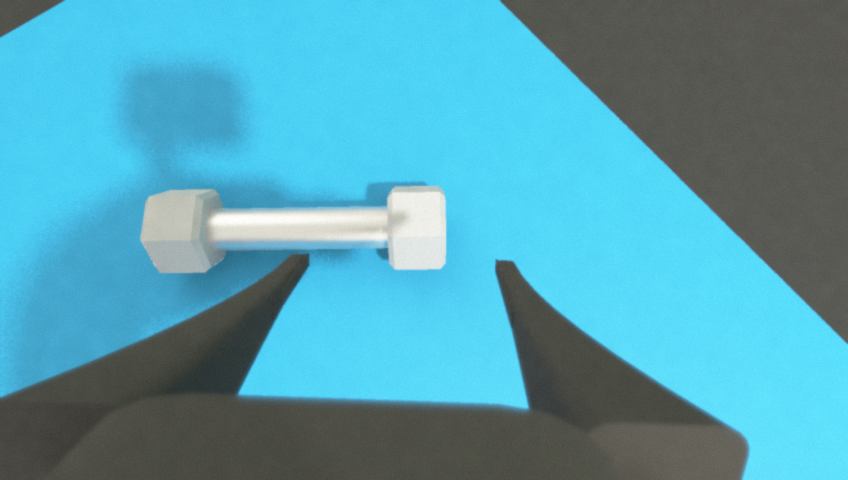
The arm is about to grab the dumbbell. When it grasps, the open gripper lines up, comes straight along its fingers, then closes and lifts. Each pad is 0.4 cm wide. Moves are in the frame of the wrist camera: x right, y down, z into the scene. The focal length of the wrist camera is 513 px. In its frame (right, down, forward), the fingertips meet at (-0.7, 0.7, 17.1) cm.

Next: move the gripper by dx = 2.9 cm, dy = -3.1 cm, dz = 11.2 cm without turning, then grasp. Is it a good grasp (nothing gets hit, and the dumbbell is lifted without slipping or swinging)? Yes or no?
No

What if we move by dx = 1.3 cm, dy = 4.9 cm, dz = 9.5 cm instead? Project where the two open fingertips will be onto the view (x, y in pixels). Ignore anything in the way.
(374, 346) and (494, 350)

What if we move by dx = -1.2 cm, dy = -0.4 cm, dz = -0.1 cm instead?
(271, 246) and (458, 252)

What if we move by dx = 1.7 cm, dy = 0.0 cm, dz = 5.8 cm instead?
(377, 254) and (515, 258)

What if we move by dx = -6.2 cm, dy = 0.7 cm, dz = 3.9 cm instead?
(180, 272) and (330, 277)
